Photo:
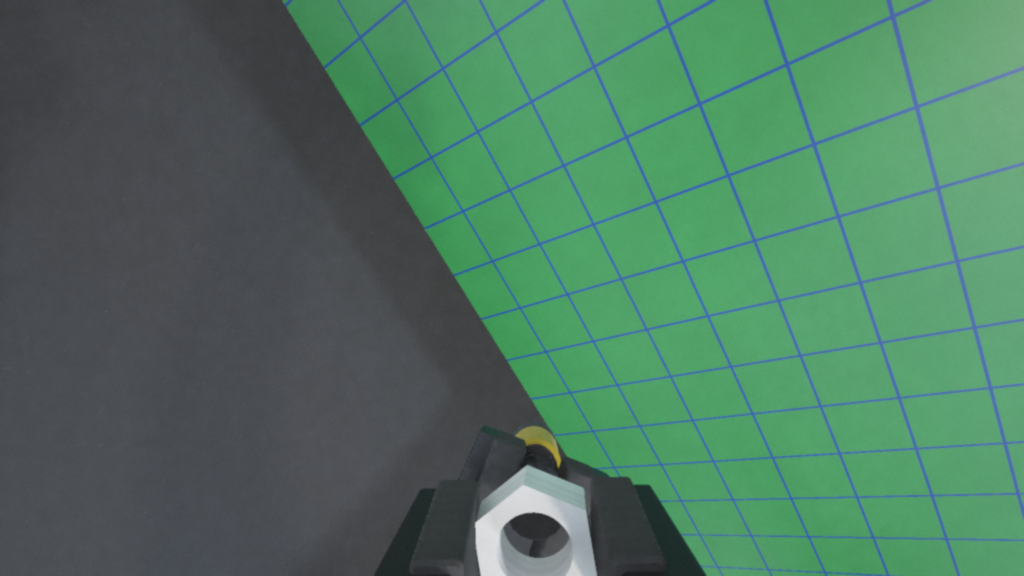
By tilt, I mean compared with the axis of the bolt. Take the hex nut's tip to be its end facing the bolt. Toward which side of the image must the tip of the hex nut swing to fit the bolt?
Left
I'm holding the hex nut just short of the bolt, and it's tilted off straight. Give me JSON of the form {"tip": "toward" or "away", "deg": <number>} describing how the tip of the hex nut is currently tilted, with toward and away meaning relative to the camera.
{"tip": "toward", "deg": 7.2}
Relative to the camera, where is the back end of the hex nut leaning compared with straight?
Away from the camera
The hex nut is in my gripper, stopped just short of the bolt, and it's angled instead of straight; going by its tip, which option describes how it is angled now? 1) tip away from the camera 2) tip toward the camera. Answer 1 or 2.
2
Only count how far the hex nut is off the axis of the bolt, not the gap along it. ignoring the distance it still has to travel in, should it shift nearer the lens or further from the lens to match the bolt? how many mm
nearer the lens, 2 mm
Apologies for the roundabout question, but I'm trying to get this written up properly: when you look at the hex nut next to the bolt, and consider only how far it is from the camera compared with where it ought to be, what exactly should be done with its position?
Move it closer to the camera
